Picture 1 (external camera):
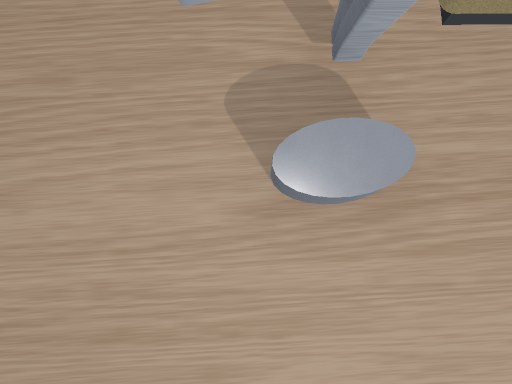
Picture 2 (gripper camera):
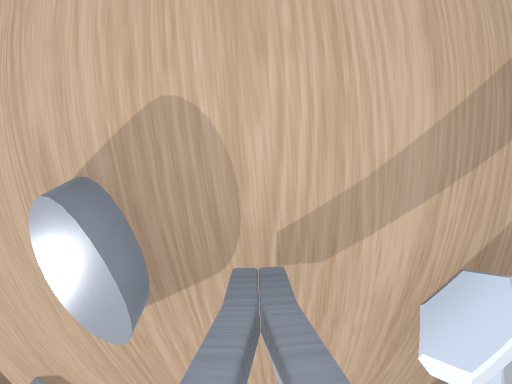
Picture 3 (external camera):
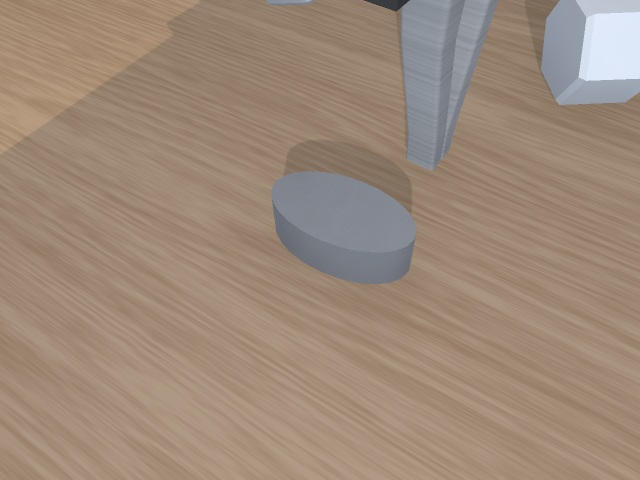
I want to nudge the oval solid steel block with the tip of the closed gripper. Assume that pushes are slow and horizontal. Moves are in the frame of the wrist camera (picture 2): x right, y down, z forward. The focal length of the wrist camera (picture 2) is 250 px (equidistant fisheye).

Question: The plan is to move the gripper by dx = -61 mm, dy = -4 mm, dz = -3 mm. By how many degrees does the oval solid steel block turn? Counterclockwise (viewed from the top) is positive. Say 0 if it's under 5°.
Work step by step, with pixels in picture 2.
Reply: The push goes from (258, 284) to (113, 267).
In picture 2, it goes mostly left.
The center of mass is at (91, 266). Projected to the push's height, it's at (94, 263).
The push's line passes through the center of mass.
Pushing left, through the center of mass, slides it with almost no turn.
Answer: 0

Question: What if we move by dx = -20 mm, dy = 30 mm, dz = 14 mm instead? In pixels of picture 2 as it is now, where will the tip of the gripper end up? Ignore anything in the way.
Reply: (216, 329)

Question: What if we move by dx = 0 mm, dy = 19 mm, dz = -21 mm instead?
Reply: (259, 355)

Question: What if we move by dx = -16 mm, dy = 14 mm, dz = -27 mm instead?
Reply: (208, 352)
